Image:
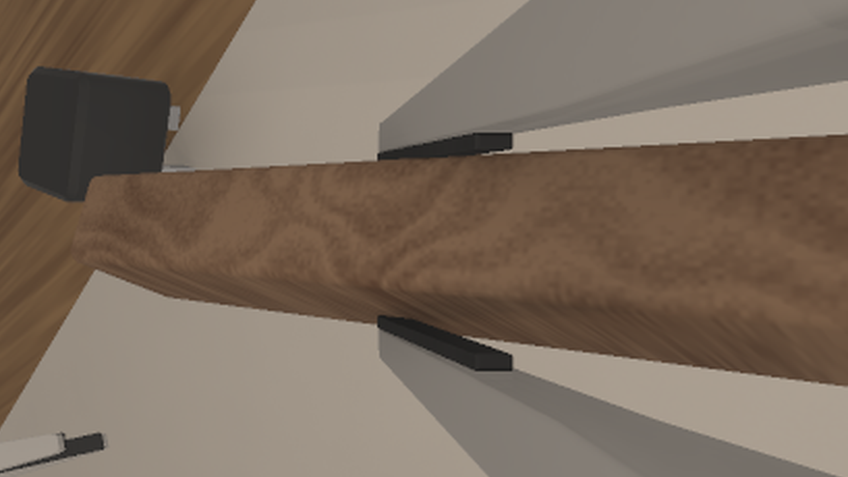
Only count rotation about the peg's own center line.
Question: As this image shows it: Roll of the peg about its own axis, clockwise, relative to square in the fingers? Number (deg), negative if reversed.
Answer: 20
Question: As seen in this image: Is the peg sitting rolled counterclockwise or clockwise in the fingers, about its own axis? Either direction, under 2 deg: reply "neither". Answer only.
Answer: Clockwise
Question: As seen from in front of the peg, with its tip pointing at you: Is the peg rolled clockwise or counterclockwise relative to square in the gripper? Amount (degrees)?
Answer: Counterclockwise, 20 deg
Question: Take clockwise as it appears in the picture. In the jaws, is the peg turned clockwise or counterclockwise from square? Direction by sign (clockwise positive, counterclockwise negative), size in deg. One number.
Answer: 20
